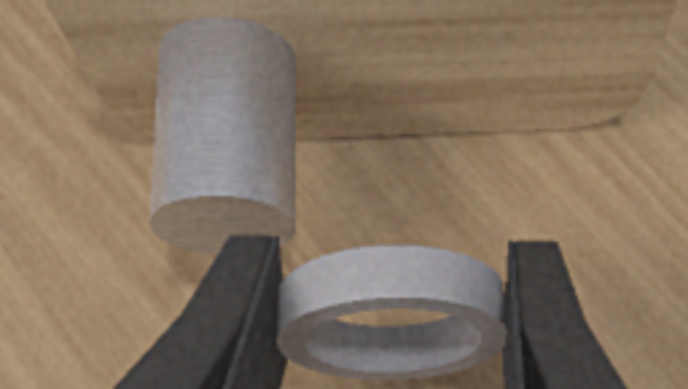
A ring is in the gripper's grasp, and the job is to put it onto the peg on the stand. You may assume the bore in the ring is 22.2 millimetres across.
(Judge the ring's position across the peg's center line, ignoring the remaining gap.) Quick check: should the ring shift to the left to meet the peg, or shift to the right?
It should shift to the left.
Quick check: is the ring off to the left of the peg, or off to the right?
It's off to the right.
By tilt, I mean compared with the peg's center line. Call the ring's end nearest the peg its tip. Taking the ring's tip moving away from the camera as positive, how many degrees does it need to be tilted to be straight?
-2°
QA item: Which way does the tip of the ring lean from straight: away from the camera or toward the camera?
The tip leans 2° away from the camera.
